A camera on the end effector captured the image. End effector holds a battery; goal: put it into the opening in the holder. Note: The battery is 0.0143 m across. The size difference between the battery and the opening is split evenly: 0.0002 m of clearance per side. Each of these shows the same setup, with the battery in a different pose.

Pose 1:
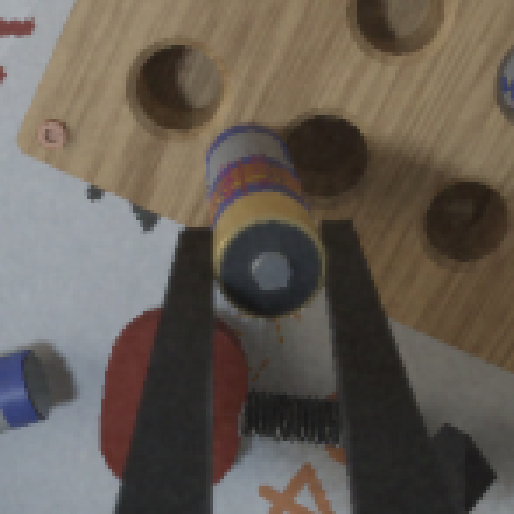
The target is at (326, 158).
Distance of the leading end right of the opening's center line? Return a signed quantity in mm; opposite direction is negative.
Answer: -13

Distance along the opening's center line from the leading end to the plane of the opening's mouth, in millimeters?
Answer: 1 mm

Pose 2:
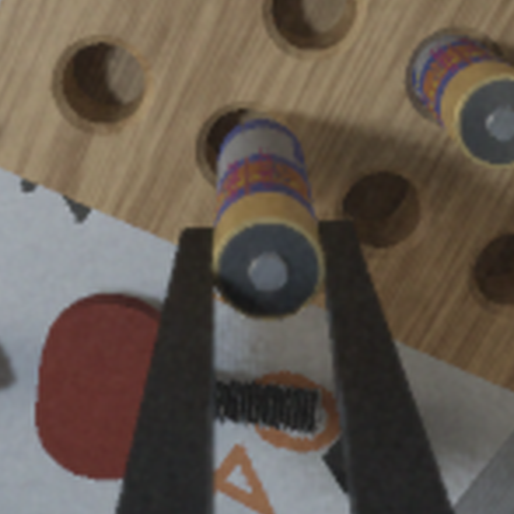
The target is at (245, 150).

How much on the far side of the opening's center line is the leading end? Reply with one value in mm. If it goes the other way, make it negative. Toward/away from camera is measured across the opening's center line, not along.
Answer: -1

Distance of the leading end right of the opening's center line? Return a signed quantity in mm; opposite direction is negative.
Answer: 3

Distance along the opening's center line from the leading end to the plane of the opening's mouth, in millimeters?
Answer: 8 mm
